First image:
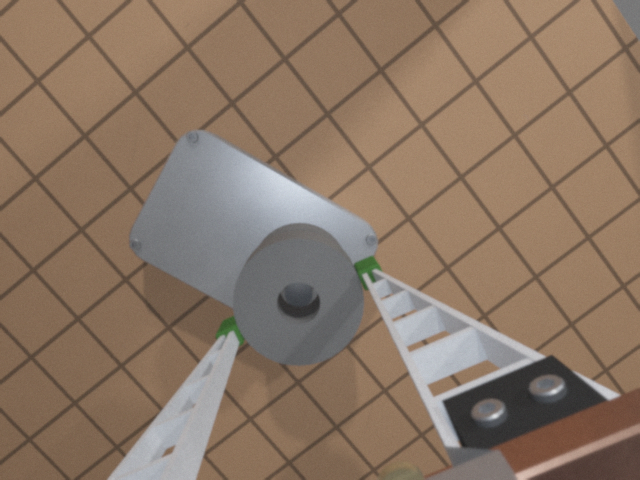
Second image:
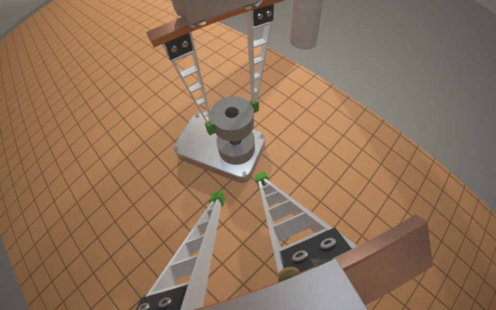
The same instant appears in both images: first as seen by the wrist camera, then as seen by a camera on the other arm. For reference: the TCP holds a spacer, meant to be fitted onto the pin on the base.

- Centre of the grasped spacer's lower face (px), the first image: (299, 287)
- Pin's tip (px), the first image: (298, 294)
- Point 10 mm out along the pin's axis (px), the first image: (298, 301)
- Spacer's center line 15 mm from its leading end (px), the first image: (298, 299)
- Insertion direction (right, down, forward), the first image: [-0.02, -0.16, 0.99]
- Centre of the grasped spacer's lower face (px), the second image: (233, 124)
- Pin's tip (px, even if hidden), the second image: (233, 128)
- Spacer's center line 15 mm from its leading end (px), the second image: (232, 115)
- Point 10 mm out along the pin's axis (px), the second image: (233, 123)
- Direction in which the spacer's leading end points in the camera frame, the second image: [0.04, 0.49, 0.87]
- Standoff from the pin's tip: 3 mm
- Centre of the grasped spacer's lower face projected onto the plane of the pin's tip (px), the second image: (233, 126)
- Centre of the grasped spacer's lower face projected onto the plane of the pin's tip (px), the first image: (299, 285)
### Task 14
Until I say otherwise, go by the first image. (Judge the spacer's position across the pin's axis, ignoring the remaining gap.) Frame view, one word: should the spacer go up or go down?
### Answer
down
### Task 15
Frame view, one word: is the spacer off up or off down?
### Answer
up
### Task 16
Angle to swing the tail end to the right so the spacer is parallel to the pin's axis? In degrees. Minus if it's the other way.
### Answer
0.0
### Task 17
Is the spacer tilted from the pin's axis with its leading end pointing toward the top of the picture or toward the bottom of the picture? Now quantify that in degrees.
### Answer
0.0°
